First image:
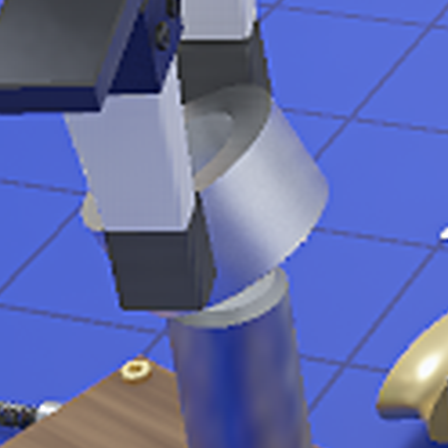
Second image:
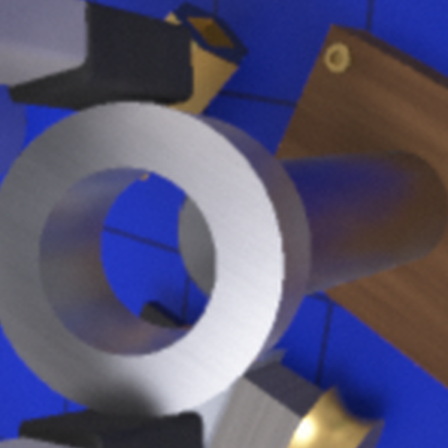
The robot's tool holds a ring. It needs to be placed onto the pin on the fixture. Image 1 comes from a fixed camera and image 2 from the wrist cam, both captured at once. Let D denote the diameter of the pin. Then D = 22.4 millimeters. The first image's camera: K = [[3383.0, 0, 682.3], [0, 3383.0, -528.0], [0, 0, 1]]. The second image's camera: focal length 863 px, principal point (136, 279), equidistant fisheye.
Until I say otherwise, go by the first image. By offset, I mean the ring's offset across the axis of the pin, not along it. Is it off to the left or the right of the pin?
right
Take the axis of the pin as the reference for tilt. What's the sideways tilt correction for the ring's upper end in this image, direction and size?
Right, 23°
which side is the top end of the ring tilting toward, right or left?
left
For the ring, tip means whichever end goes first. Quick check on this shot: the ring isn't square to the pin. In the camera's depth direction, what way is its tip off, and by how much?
Toward the camera, 6°
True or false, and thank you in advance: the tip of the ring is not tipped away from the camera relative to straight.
True
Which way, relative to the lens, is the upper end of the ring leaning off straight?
Away from the lens
